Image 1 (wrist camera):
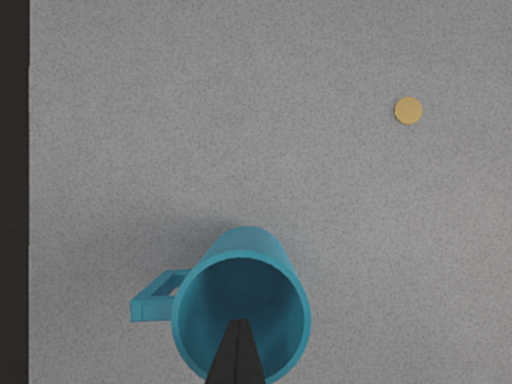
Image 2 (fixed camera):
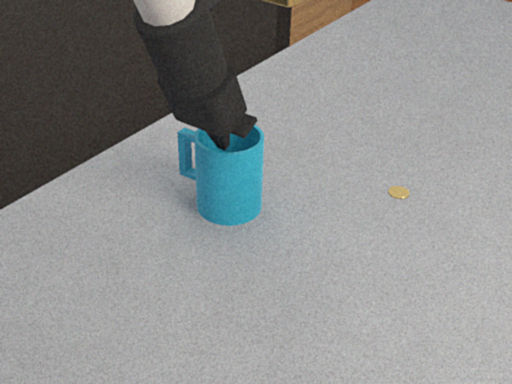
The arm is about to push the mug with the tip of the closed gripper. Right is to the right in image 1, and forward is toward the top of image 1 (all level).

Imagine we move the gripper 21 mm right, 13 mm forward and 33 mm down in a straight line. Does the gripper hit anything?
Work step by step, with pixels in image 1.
Path of the gripper's tip: (239, 324) to (274, 278)
Height above the table: 78 mm to 45 mm
After 25 mm, a finger hits the mug at (289, 360).
Answer: Yes.
